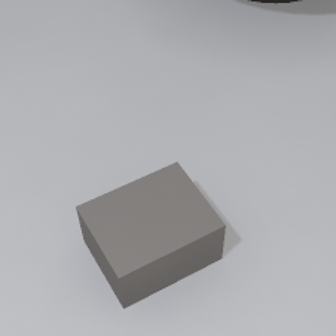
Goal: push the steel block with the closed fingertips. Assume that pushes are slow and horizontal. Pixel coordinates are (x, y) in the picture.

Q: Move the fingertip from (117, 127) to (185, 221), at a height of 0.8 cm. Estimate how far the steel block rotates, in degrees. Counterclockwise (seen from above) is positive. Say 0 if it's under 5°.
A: -45
